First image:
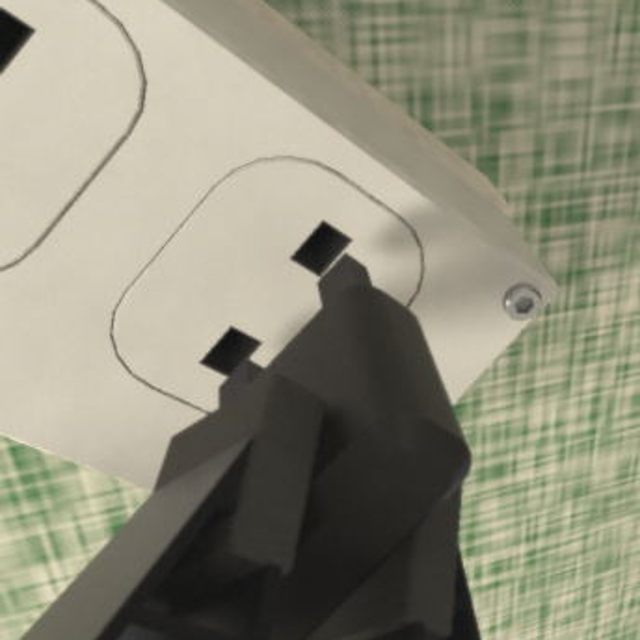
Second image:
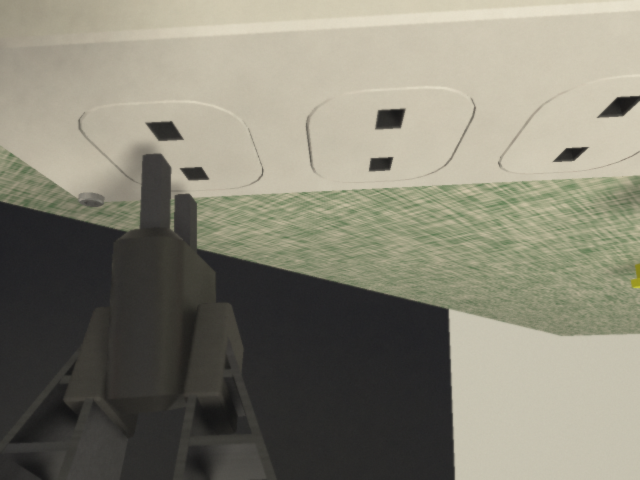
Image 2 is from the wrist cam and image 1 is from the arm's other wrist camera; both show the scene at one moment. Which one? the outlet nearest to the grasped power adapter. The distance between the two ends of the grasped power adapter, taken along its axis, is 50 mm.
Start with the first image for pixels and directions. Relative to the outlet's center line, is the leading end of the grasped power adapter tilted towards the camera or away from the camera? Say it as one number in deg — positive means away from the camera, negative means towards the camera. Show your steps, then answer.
If it were straight, the grasped power adapter would be seen about 31° from end-on
It's seen about 30° from end-on
Its back end leans 31 - 30 = 1° towards the camera, so its leading end points away from the camera
Answer: 1
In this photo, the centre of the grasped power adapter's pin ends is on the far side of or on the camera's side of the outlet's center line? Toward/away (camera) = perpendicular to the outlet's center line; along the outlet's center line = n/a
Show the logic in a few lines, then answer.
The first image: leading end at [292, 325], outlet at [275, 301]
The second image: leading end at [173, 180], outlet at [181, 154]
Let g be the gap along the axis, d the offset away from the first image's camera, and s the offset to the right in the first image
s ≈ 1.6 mm
In the first image it looks 4.0 mm out along the axis: 0.49 g + 0.87 d - 0.01 s = 4.0
In the second image it looks 6.1 mm out along the axis: 0.9 g - 0.19 d + 0.4 s = 6.1
Solving: g = 6.3 mm, d = 1.1 mm
Answer: Far side
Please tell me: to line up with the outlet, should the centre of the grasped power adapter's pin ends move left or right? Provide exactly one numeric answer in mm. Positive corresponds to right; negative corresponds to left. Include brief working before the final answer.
Leading end at [292, 325], outlet at [275, 301]
Gap along the axis ≈ 6.3 mm
Pushed straight in, it lands at [288, 305]
Its miss has a component of 11.2 px right
Scale that way ≈ 6.86 px/mm
Offset = 11.2 / 6.86 = 1.6 mm
Answer: -1.6
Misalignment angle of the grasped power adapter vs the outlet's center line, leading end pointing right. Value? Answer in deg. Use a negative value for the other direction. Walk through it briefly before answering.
Leading end at [292, 325]
50 mm back along its center line: [328, 563]
If it were straight, that would be at [341, 568]
The difference has a component of 11.8 px left
At about 10.26 px/mm, that's 11.8 / 10.26 = 1.2 mm
Its back end leans asin(1.2 / 50) = 1° that way, so its leading end points right
Answer: 1
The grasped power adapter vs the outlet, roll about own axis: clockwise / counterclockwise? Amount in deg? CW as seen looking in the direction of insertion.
2 degrees clockwise
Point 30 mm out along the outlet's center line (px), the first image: [296, 415]
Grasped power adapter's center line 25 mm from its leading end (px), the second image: [171, 285]
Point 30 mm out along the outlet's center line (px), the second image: [175, 279]
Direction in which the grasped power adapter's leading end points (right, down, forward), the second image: [-0.07, -0.96, 0.28]
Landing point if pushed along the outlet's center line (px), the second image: [174, 156]
